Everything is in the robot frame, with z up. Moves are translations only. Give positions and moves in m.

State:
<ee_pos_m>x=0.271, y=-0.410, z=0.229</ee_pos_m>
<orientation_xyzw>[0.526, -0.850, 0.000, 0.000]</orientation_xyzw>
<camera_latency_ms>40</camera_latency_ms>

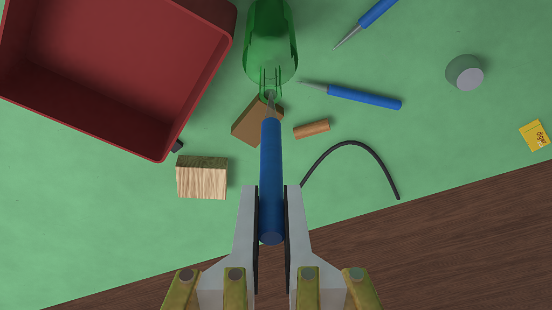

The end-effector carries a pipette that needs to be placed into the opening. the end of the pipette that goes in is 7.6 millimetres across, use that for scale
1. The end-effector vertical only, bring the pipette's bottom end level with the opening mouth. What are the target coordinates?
x=0.271, y=-0.410, z=0.215
